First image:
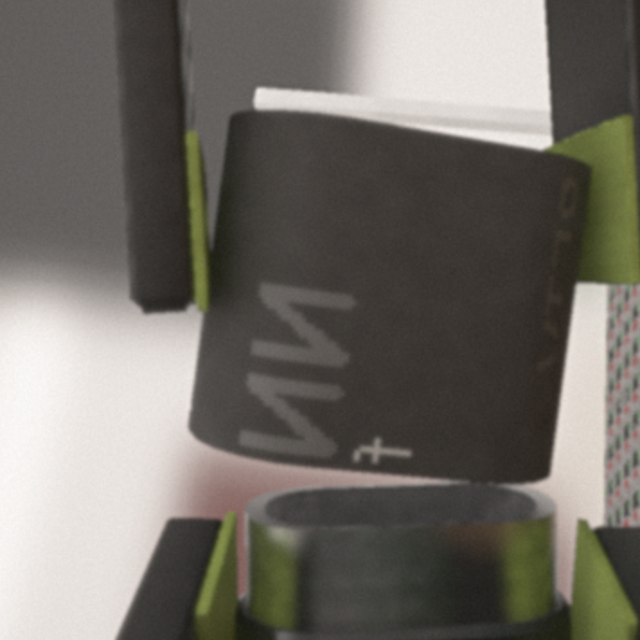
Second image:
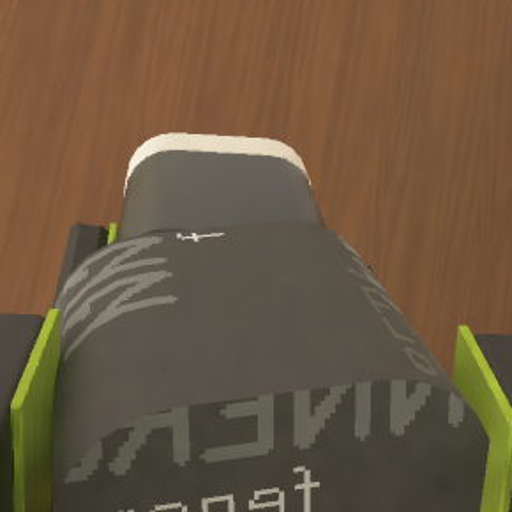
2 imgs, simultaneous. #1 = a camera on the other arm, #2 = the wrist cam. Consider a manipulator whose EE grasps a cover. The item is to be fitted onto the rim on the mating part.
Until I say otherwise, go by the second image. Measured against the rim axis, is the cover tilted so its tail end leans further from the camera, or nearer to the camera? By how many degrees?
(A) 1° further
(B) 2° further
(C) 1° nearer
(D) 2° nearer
B

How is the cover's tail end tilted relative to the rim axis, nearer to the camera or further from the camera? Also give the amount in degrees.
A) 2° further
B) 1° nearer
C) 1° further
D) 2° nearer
A

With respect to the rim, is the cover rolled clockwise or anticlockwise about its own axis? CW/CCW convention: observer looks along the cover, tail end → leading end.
anticlockwise

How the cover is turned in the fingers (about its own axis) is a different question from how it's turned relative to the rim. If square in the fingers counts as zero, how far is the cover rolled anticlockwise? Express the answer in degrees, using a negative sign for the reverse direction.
4

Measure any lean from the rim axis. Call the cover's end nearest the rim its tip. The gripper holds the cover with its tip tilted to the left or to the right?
The tip is tilted to the left.

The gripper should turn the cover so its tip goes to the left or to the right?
So the tip goes to the right.

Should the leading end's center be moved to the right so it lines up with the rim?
yes

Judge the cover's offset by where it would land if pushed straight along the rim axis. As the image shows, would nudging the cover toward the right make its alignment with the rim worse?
No

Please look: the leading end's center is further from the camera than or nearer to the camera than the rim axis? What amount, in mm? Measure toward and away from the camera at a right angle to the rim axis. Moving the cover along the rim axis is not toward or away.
4.3 mm nearer

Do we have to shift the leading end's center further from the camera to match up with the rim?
yes

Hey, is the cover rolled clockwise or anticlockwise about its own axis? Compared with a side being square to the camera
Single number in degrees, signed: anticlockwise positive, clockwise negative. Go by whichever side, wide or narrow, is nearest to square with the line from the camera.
-15

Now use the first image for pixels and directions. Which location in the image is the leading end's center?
(370, 448)

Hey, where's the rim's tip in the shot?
(400, 503)

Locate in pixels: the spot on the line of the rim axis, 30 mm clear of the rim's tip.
(396, 163)

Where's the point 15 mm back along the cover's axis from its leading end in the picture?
(391, 288)

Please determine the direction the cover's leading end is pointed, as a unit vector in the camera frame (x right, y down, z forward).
[-0.14, 0.99, 0.00]

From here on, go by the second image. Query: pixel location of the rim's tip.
(230, 330)

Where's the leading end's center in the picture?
(214, 315)

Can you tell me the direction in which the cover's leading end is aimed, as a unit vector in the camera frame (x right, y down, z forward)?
[-0.16, -0.26, 0.95]

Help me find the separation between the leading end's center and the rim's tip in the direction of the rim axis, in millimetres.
4.1

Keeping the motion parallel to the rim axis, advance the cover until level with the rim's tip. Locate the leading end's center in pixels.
(213, 296)

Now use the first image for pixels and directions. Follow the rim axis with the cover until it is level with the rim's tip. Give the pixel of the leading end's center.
(370, 492)

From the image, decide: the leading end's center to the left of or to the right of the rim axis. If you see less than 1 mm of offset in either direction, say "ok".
left
